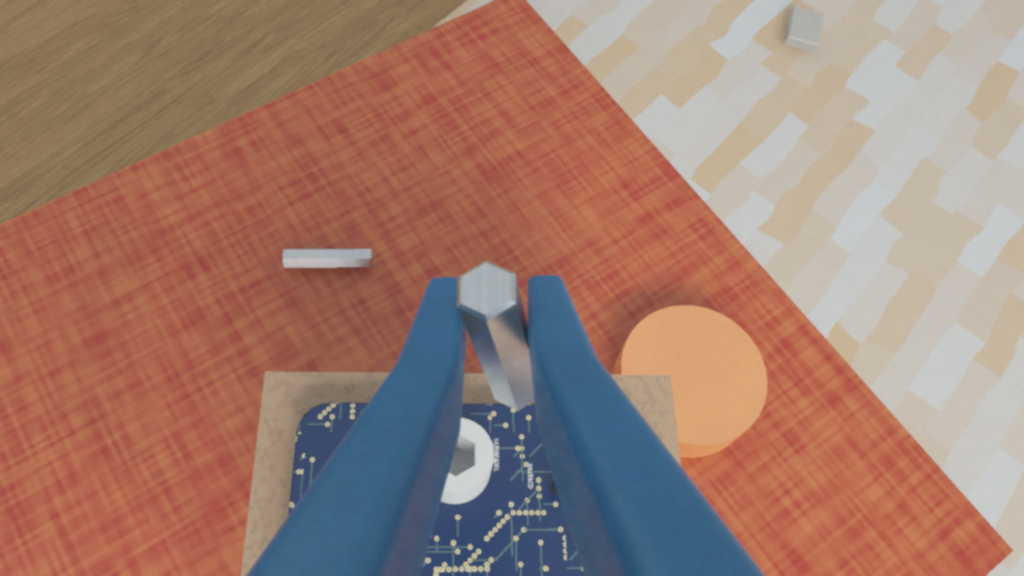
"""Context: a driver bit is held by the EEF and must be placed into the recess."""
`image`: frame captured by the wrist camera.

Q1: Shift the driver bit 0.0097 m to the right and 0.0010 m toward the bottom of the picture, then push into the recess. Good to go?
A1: Not yet. That move goes the wrong way. Swing the driver bit's back end 11° to the right, pivoting on its tip. Shift the driver bit 0.0097 m to the left and 0.0010 m toward the bottom of the picture. Then push it straight in.

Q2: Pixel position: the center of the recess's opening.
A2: [455, 454]

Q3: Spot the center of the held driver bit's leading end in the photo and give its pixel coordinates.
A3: [517, 386]

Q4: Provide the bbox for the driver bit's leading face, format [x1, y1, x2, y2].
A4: [498, 367, 537, 407]

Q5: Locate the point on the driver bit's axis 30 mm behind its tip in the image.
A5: [493, 312]

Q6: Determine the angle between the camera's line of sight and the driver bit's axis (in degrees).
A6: 21°

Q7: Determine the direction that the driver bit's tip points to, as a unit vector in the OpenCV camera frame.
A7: [0.12, 0.45, 0.88]

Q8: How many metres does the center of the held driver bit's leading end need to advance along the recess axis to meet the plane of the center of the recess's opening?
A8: Can't tell exactly when looking along the axis: roughly 0.0370 to 0.0560 m. A side view would settle it.

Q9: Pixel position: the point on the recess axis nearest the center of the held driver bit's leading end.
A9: [460, 391]

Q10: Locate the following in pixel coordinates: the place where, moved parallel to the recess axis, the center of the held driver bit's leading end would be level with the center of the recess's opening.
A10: [501, 450]
